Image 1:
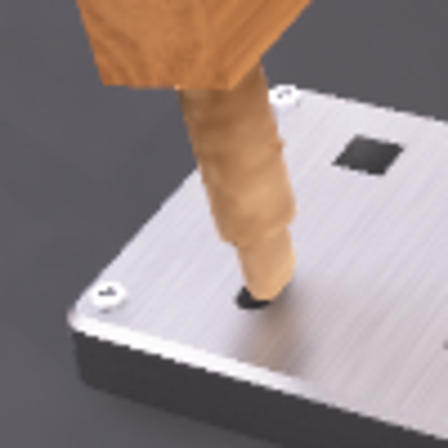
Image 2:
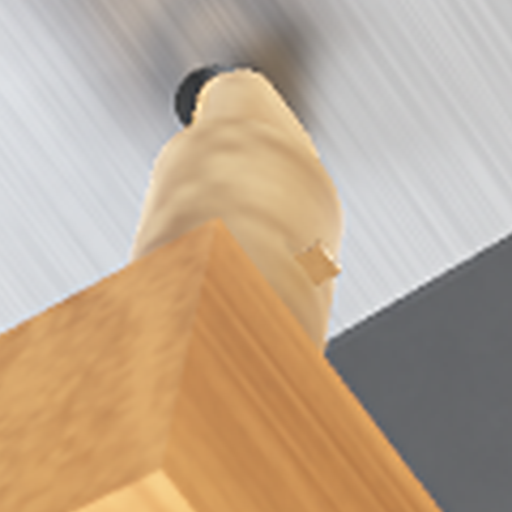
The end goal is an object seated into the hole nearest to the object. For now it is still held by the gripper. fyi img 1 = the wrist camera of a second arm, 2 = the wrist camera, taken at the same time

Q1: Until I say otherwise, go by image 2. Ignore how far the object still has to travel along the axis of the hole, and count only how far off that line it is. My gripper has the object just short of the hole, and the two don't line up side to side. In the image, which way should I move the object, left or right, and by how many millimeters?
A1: Left, 1.6 mm
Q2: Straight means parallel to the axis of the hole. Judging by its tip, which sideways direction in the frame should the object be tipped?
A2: Left
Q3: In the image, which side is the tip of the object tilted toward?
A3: Right
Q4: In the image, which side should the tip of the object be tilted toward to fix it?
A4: Left
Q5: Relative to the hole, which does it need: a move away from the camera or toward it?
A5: away
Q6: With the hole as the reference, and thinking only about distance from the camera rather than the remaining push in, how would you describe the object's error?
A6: Closer to the camera than the target
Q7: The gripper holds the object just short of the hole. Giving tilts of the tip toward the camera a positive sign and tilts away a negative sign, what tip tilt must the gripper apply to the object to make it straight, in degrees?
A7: -4°
